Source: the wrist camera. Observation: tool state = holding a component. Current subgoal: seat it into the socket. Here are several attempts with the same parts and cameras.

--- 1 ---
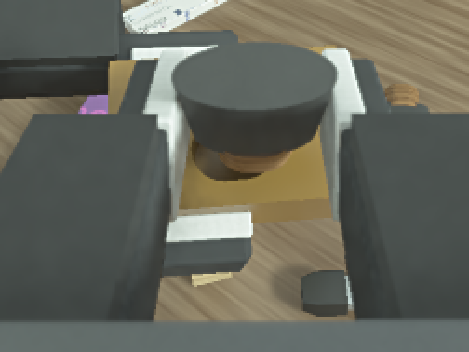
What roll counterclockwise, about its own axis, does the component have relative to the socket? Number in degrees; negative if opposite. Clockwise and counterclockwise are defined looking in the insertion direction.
-3.1
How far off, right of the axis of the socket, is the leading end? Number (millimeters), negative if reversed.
4.7
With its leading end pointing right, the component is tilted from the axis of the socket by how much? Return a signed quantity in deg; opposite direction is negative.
-0.4
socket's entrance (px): [234, 146]
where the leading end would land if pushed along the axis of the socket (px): [254, 146]
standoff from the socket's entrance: 1.9 mm

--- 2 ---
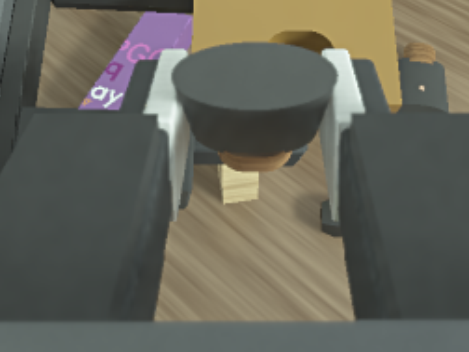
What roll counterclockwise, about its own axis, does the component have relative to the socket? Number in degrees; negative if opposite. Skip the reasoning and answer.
-0.2
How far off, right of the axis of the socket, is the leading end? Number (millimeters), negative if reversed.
-7.0
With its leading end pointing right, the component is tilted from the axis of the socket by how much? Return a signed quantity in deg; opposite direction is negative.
1.7
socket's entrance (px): [299, 57]
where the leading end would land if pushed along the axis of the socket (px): [252, 162]
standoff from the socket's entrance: 19.3 mm

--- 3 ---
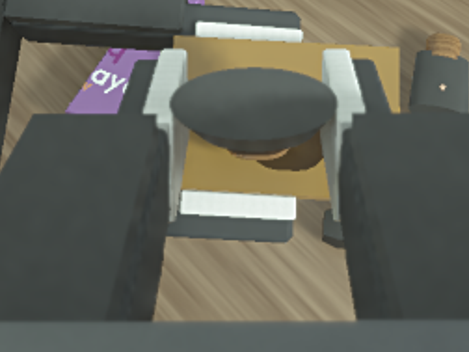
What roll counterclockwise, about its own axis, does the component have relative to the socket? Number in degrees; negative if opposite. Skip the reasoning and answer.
3.4
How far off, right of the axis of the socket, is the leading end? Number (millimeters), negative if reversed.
-7.2
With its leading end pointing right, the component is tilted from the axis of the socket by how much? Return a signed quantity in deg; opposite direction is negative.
0.6
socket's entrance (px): [288, 136]
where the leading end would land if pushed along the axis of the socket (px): [257, 133]
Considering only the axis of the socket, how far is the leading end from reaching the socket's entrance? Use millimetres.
Hard to tell when looking along the axis: roughly 0 to 16 mm. A side view would help.

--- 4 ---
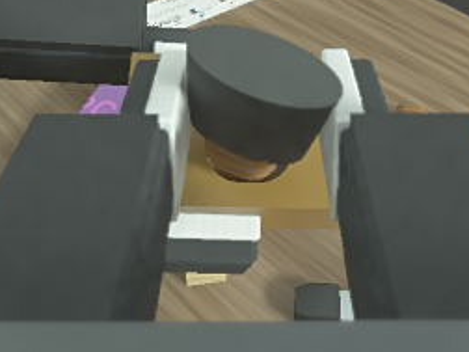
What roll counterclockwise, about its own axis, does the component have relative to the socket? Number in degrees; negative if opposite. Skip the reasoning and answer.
-19.1
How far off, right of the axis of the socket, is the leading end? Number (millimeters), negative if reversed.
-1.7
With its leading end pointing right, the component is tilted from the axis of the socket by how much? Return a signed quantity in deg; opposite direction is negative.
-4.3
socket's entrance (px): [249, 148]
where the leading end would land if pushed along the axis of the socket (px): [241, 151]
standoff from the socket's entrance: 2.7 mm

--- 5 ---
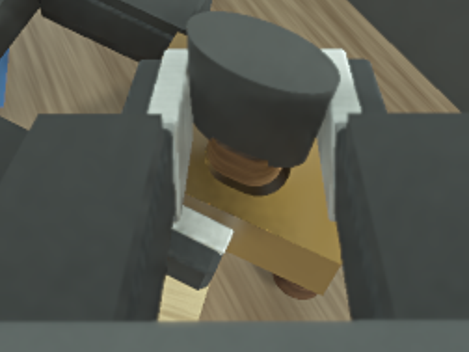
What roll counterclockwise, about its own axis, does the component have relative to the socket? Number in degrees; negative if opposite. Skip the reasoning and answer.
0.0
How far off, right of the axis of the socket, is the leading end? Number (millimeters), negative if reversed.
-0.9
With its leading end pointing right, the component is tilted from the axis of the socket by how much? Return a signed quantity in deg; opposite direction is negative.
0.0
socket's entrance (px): [248, 158]
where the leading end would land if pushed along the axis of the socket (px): [244, 156]
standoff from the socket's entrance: 0.6 mm
